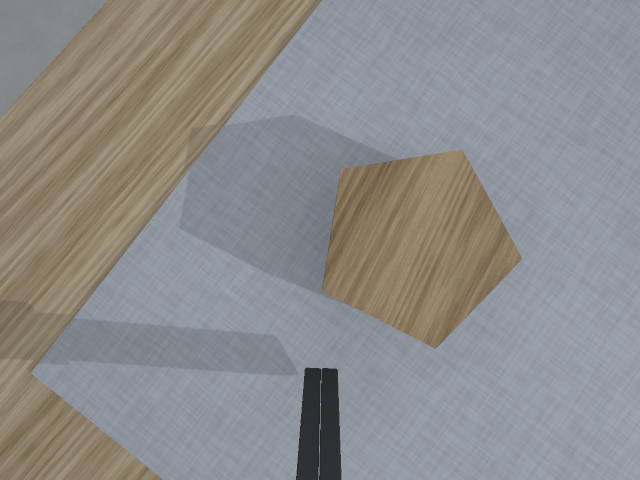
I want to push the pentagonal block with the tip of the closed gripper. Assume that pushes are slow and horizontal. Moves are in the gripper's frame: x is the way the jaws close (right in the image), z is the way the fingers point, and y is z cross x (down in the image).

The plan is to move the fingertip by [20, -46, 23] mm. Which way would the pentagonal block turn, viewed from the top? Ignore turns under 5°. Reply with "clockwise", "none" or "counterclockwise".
clockwise

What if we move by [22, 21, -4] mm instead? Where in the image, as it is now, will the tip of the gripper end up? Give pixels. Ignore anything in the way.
[381, 433]
